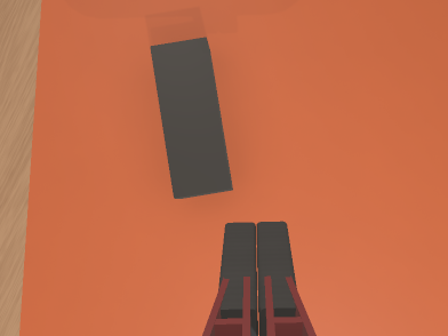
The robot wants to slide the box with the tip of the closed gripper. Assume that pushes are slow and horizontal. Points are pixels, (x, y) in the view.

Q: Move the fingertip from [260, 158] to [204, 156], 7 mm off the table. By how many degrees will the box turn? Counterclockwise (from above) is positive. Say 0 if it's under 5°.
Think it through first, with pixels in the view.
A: In the view, it goes mostly left.
The center of mass is at [193, 120].
The push's line passes below the center of mass.
Pushing left, below the center of mass, turns it clockwise.
Answer: -24
